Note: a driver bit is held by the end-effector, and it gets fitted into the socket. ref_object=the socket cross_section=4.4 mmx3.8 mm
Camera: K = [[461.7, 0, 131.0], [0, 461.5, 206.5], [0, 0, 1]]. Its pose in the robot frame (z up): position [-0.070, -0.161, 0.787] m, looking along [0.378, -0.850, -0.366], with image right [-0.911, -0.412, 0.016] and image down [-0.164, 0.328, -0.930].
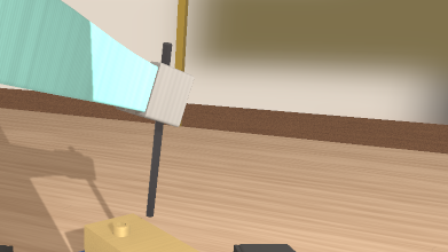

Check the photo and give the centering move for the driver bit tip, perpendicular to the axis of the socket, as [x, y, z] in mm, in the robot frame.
[7.8, 13.0, 0.0]
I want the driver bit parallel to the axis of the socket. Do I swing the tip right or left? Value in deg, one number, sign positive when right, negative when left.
3.1
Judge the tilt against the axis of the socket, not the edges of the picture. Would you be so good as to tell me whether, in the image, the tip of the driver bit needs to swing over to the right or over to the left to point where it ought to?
It needs to swing 3.1° over to the right.
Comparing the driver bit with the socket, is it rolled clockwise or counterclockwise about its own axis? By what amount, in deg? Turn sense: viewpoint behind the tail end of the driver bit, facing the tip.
Can't tell exactly from this view: probably between 16.0 deg clockwise and 48.0 deg counterclockwise. I'd look again from closer, or from another side.
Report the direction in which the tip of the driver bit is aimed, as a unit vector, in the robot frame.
[0.12, -0.15, -0.98]
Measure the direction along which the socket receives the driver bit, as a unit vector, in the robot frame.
[0.00, 0.00, -1.00]
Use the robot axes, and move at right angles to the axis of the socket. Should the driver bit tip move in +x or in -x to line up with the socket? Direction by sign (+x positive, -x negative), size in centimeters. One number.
0.78
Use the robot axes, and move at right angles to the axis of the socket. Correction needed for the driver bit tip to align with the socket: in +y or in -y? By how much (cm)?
+y, 1.30 cm
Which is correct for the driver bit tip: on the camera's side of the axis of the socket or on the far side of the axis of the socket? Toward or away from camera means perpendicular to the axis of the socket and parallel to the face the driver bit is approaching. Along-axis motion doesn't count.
Far side
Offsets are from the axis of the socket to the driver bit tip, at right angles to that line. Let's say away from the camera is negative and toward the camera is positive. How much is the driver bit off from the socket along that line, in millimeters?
-8.8 mm
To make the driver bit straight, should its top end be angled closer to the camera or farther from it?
It should be angled farther from the camera.
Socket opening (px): (121, 223)
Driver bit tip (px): (149, 215)
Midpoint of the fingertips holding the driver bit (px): (169, 98)
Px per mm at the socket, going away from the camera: 0.9
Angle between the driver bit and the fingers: 68.0 deg
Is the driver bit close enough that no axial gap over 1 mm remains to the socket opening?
Yes
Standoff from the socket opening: 0.05 cm
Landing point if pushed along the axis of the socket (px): (149, 216)
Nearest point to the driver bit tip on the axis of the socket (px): (121, 222)
